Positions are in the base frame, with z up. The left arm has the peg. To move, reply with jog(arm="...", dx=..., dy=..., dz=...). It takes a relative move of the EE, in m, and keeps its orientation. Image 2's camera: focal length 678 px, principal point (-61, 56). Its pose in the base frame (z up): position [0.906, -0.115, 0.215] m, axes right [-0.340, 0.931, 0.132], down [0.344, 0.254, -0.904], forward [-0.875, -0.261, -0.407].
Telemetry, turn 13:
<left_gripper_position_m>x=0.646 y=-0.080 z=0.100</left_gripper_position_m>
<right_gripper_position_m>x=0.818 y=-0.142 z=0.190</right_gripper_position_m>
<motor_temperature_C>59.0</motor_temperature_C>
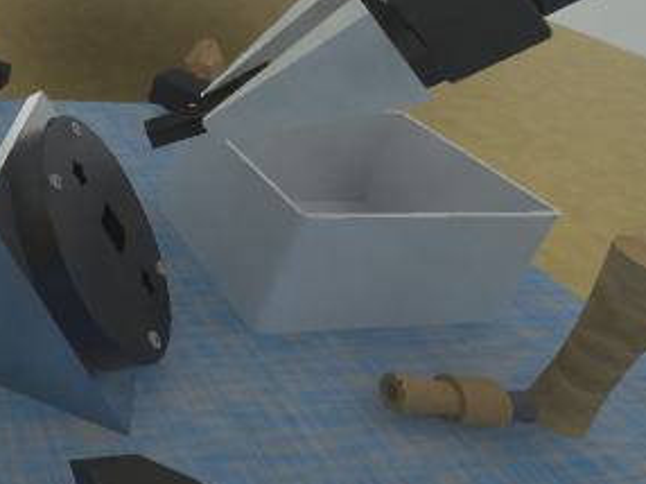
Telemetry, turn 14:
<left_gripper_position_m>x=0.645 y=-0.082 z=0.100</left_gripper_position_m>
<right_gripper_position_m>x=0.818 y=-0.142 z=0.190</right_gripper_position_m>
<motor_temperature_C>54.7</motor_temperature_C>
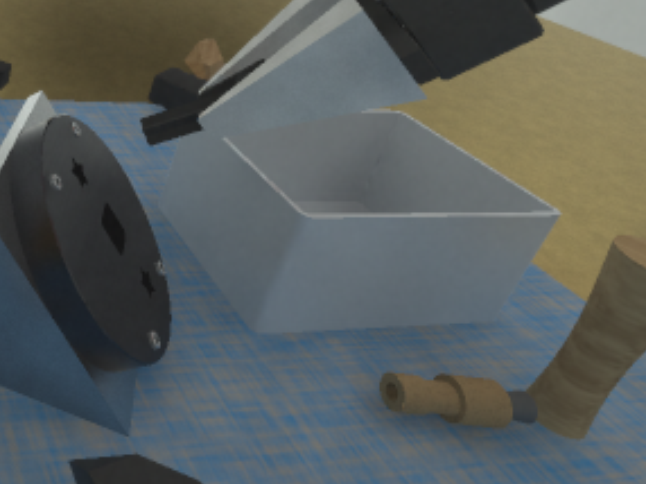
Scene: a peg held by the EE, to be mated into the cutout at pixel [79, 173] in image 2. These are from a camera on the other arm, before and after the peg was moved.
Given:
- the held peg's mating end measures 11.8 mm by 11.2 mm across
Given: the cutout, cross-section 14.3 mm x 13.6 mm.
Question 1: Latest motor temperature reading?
54.7 C
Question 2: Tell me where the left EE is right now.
x=0.645 y=-0.082 z=0.100
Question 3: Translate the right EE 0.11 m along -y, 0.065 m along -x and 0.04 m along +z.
jog(arm="right", dx=-0.065, dy=-0.110, dz=0.040)
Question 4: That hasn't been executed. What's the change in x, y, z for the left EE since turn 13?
x=-0.001 y=-0.002 z=0.000
